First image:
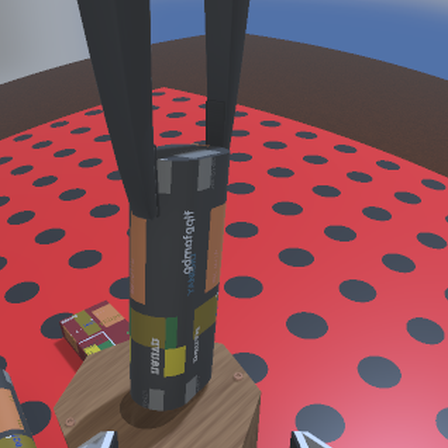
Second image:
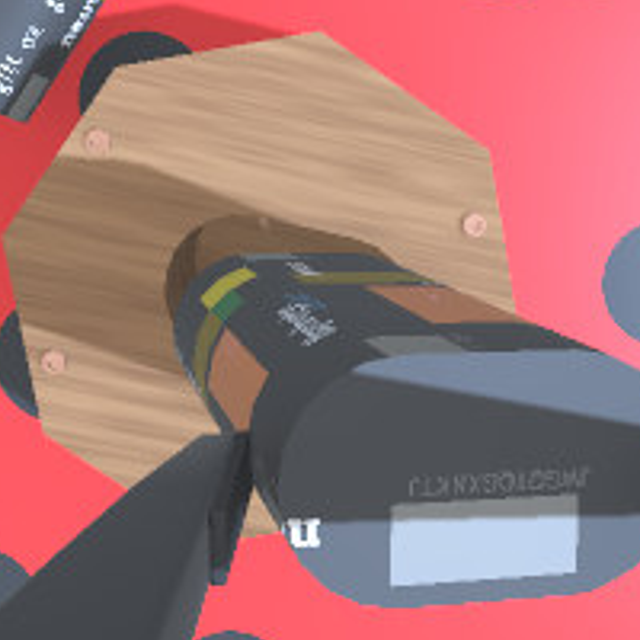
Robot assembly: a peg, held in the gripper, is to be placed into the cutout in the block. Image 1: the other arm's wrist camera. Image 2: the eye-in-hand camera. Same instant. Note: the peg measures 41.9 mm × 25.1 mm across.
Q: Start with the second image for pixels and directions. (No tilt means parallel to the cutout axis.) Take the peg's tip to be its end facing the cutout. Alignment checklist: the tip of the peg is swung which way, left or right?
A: left
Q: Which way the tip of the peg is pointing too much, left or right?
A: It points too much to the left.
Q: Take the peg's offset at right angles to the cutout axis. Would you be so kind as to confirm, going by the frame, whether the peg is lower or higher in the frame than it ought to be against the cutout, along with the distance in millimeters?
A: Lower, 3.7 mm
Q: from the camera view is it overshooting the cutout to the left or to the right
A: to the right
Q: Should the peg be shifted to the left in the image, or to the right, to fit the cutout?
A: It should be shifted to the left.
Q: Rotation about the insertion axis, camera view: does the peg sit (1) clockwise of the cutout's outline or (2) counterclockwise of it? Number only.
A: 2
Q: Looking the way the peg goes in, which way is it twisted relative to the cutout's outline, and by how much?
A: Counterclockwise, 12°
